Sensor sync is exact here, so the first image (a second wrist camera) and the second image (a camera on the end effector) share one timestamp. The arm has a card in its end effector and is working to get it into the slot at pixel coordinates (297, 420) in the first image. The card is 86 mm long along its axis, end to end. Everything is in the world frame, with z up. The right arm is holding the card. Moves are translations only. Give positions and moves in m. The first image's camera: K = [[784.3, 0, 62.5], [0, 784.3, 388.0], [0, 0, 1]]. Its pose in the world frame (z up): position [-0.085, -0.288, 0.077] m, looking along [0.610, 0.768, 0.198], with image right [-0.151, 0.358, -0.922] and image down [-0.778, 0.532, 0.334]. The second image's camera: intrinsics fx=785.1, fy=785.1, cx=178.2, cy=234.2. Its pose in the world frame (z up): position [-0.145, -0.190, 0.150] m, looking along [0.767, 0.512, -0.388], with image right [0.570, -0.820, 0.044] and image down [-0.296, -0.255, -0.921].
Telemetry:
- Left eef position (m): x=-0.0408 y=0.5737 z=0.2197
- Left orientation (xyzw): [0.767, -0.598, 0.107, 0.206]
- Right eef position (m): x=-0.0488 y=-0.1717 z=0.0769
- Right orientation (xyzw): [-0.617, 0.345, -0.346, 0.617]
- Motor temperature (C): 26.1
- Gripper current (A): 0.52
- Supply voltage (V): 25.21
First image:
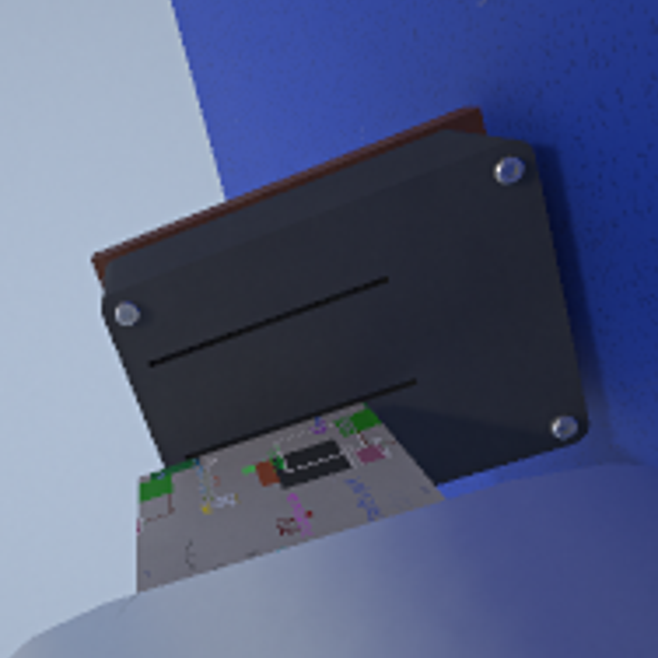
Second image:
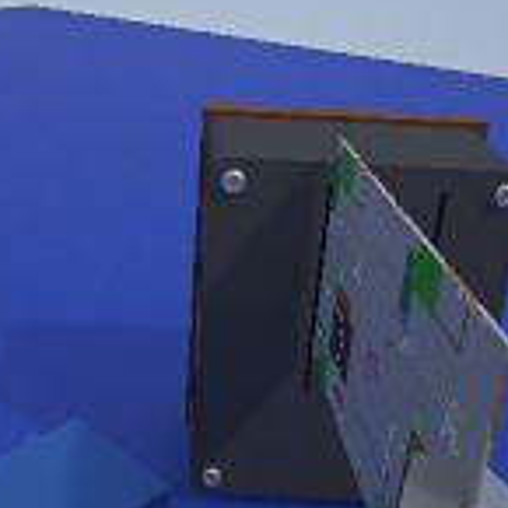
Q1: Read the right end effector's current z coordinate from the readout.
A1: 0.0769
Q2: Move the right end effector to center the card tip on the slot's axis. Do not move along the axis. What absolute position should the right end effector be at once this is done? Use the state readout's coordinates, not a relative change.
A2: x=-0.0489 y=-0.1715 z=0.0647
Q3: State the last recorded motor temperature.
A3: 26.1 C
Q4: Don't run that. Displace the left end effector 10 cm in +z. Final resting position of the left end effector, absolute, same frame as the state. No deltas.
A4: x=-0.0408 y=0.5737 z=0.3197
